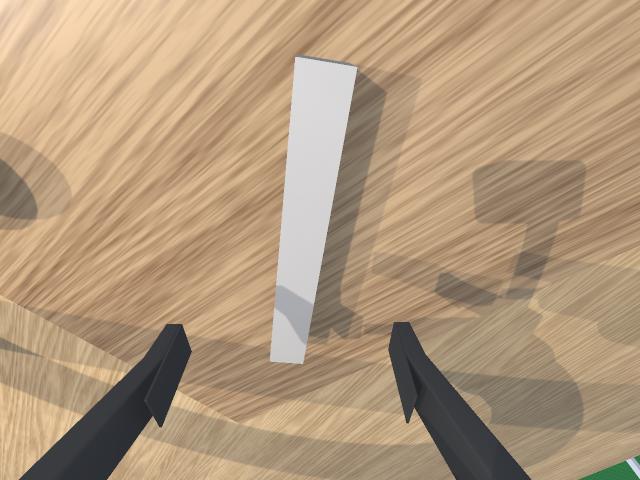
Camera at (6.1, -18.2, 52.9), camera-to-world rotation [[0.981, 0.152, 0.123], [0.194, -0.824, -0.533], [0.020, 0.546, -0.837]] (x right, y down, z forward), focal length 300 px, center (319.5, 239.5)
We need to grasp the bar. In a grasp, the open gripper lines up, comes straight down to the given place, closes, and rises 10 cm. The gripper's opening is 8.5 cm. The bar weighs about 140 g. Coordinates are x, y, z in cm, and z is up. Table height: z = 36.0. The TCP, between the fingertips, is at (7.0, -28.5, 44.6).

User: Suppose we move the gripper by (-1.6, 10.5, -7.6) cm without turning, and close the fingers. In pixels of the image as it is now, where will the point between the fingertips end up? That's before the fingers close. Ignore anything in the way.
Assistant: (297, 34)

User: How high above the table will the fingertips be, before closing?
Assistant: 1.0 cm

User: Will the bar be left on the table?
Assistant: Yes

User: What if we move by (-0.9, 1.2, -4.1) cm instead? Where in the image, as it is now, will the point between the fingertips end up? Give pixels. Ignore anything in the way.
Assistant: (280, 253)

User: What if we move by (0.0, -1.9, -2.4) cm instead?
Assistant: (287, 323)

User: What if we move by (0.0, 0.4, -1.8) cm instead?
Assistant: (293, 299)

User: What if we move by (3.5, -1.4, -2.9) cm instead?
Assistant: (354, 317)

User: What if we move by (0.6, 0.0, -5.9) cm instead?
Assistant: (307, 256)

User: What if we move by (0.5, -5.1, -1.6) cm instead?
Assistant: (287, 374)

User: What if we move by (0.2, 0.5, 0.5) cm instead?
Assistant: (295, 339)
